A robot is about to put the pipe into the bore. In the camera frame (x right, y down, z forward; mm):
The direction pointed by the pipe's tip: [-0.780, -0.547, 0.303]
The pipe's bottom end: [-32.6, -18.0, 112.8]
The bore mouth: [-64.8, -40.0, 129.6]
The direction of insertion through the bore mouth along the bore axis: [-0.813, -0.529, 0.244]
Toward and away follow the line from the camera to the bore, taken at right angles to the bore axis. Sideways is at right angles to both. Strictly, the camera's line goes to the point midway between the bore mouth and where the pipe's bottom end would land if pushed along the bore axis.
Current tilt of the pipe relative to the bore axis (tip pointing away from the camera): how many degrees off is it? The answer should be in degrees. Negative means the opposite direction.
3

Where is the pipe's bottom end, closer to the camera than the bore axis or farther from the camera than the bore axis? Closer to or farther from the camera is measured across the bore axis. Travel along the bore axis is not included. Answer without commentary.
closer

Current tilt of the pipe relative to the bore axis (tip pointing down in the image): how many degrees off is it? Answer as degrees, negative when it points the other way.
-2
